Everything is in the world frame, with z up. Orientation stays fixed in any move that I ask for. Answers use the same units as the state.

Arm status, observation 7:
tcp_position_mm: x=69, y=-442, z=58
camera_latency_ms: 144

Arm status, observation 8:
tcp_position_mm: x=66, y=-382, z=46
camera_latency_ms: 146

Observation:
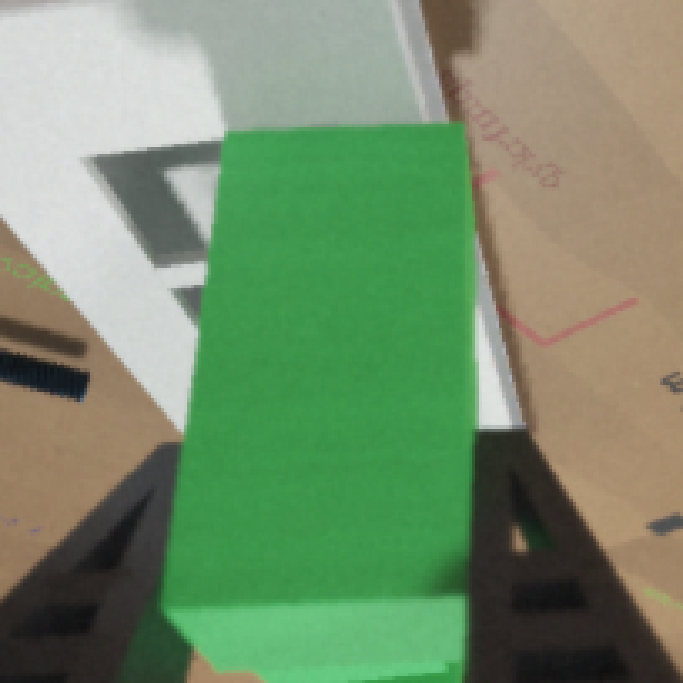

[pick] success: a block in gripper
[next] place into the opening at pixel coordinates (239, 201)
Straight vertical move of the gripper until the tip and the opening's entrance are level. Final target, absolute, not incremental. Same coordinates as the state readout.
x=66, y=-382, z=45
